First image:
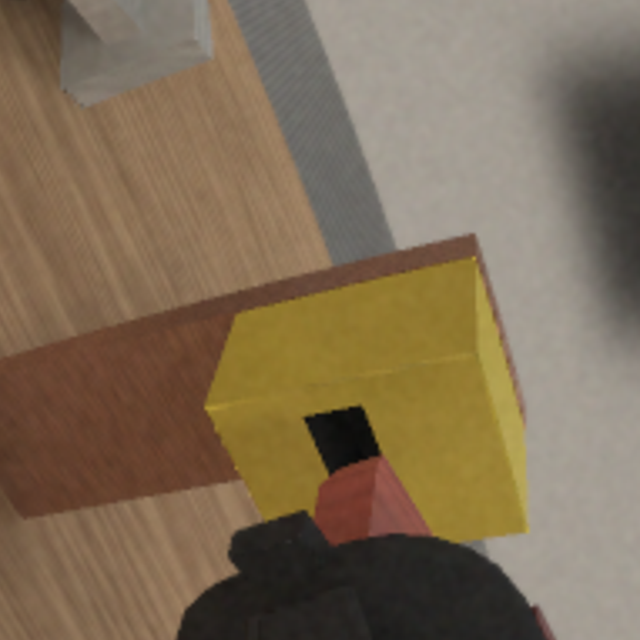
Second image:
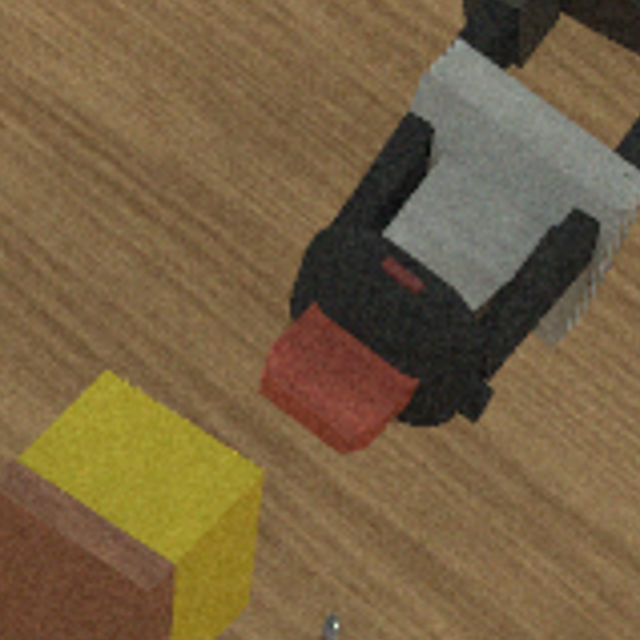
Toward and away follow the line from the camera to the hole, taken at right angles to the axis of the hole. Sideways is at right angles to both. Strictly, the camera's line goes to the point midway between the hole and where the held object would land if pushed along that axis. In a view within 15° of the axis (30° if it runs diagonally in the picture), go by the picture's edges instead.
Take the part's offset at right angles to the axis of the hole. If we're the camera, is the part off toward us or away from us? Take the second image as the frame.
toward us
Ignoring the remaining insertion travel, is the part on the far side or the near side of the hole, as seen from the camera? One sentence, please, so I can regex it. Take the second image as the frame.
It is on the near side.
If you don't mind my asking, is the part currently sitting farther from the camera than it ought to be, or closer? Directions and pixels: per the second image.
closer
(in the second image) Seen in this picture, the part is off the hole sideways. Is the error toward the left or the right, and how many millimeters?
Toward the right, 7.8 mm
